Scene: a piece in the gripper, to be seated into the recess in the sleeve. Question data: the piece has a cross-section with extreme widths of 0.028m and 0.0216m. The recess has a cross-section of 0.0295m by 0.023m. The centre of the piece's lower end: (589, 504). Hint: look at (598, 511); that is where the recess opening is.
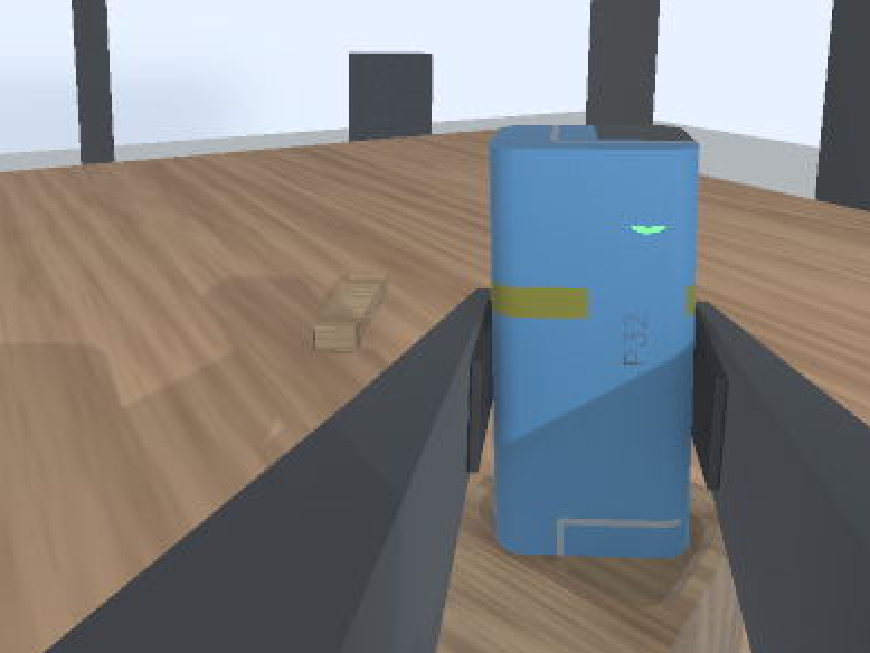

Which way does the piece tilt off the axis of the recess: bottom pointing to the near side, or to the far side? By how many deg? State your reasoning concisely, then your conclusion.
Bottom at (589, 504)
50 mm back along its center line: (591, 188)
If it were straight, that would be at (605, 188)
The difference has a component of 0.4 px to the near side
At about 1.58 px/mm, that's 0.4 / 1.58 = 0.3 mm
Its top leans asin(0.3 / 50) = 0° that way
Answer: 0 deg
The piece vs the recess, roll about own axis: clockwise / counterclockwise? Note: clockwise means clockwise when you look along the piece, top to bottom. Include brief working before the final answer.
Across its bottom, its midline runs from (499, 501) to (680, 506)
Matched to the recess, that would run from (516, 471) to (674, 541)
So it's rolled about 32° counterclockwise
Answer: counterclockwise
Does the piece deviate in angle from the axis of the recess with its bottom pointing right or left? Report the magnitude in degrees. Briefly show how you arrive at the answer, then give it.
Bottom at (589, 504)
50 mm back along its center line: (591, 188)
If it were straight, that would be at (605, 188)
The difference has a component of 13.8 px left
At about 6.95 px/mm, that's 13.8 / 6.95 = 2.0 mm
Its top leans asin(2.0 / 50) = 2° that way, so its bottom points right
Answer: right, 2 deg
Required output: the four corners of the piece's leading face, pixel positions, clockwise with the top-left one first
(505, 459), (670, 463), (693, 559), (492, 553)
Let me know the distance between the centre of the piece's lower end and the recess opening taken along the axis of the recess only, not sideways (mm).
1.6 mm
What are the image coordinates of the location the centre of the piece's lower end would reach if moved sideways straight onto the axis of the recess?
(599, 502)
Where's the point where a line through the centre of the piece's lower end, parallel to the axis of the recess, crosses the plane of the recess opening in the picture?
(589, 513)
